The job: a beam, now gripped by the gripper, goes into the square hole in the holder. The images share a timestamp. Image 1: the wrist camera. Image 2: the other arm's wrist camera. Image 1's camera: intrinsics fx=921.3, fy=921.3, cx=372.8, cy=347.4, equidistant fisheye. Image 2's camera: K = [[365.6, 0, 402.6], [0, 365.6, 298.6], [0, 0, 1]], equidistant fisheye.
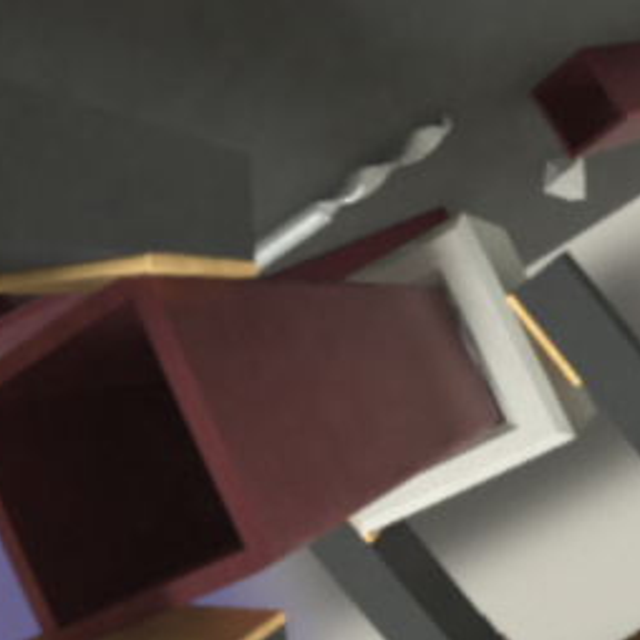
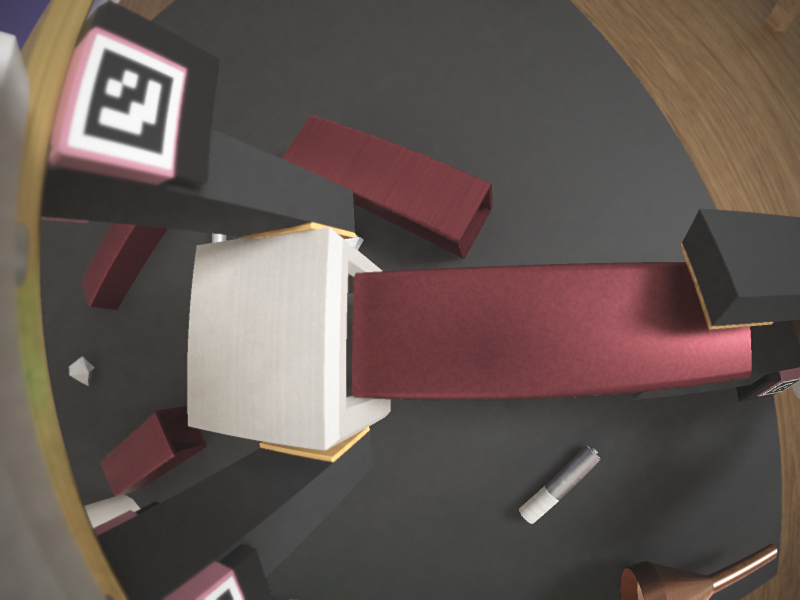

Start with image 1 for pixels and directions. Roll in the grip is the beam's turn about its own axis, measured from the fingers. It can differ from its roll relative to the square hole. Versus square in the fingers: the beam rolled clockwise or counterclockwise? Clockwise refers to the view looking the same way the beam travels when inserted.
Counterclockwise
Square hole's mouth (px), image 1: (403, 385)
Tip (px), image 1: (402, 386)
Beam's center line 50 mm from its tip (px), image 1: (299, 415)
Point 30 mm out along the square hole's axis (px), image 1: (349, 401)
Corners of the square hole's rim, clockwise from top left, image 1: (307, 350), (435, 281), (505, 422), (372, 486)
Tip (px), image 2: (372, 337)
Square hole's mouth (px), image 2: (369, 337)
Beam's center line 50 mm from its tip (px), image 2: (561, 333)
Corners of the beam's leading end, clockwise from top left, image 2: (353, 270), (387, 292), (386, 388), (352, 398)
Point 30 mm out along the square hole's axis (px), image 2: (482, 335)
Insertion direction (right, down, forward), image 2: [-0.98, 0.03, 0.22]
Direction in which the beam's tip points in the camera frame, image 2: [-0.98, 0.03, 0.22]
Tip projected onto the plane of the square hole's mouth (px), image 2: (369, 337)
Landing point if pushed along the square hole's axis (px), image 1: (403, 385)
